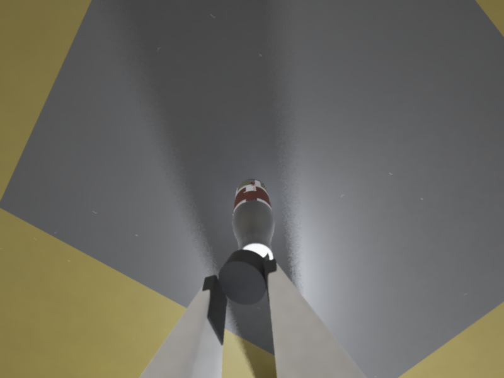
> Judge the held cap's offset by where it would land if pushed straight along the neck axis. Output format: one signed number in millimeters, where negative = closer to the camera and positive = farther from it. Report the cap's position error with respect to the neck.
1.1
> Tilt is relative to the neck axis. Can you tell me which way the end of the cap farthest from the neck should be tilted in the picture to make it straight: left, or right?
Right
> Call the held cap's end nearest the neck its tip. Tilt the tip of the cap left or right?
Left
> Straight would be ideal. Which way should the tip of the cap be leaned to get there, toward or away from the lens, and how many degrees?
Toward the lens, 4°
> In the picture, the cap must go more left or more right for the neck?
More right
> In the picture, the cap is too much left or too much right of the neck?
Too much left
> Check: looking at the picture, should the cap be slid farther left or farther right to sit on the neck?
Farther right
